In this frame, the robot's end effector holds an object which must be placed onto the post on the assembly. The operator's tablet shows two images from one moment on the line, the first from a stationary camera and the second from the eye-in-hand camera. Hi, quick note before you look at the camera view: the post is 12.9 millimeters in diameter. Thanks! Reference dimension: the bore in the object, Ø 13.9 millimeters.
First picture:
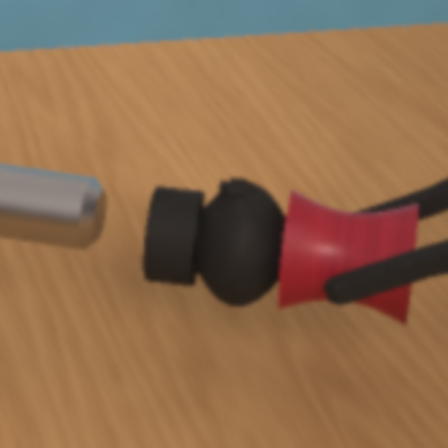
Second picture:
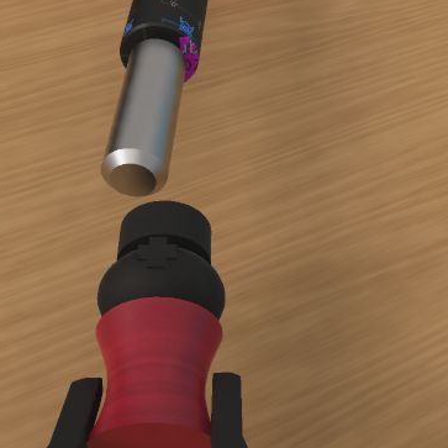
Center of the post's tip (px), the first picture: [100, 215]
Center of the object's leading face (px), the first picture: [151, 233]
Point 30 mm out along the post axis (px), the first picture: [271, 240]
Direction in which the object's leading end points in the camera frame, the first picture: [-0.98, -0.10, 0.16]
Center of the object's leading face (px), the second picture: [166, 230]
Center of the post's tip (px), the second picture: [132, 180]
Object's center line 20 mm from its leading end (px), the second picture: [161, 316]
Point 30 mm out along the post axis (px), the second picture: [106, 306]
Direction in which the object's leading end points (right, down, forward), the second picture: [-0.08, -0.71, 0.70]
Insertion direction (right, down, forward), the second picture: [-0.01, -0.70, 0.71]
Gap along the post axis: 7.7 mm
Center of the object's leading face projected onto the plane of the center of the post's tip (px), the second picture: [170, 202]
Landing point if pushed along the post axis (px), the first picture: [109, 227]
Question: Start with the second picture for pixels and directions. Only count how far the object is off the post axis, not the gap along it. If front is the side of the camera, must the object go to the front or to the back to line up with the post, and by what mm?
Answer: To the front, 4.1 mm.
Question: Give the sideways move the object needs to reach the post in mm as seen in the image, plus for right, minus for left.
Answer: -7.9 mm
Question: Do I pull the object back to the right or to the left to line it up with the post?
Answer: left
